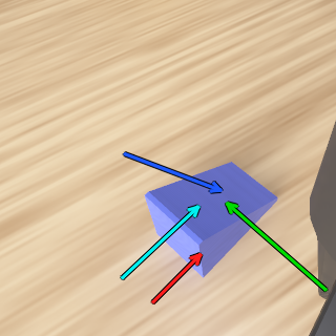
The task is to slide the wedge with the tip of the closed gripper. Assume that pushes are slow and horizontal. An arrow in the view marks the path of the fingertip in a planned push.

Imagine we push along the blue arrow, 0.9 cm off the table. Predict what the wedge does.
It slides, and turns clockwise by about 30° (seen from above).
